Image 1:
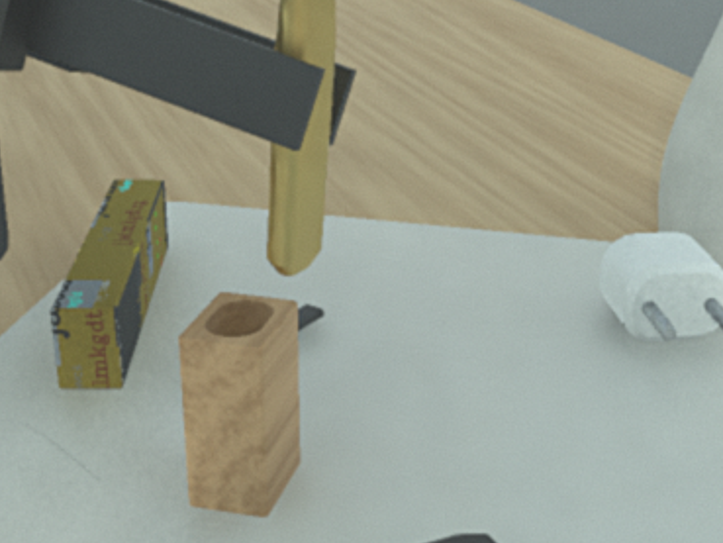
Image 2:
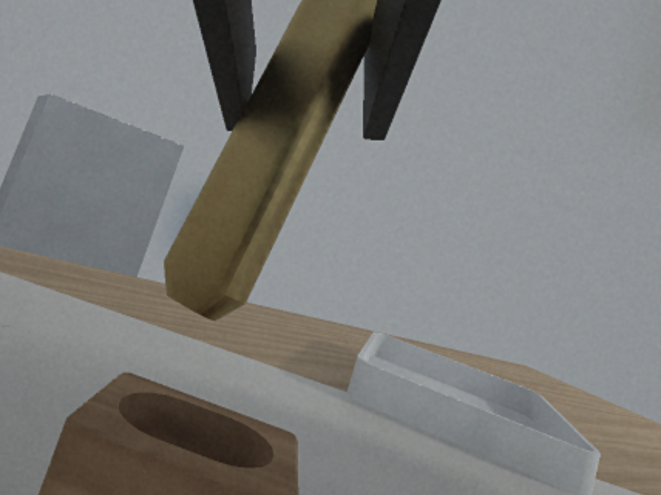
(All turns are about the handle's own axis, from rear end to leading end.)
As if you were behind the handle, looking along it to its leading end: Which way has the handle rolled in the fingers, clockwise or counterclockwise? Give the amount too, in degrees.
Clockwise, 20°
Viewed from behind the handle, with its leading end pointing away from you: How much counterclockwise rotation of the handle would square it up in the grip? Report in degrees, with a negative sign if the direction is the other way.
20
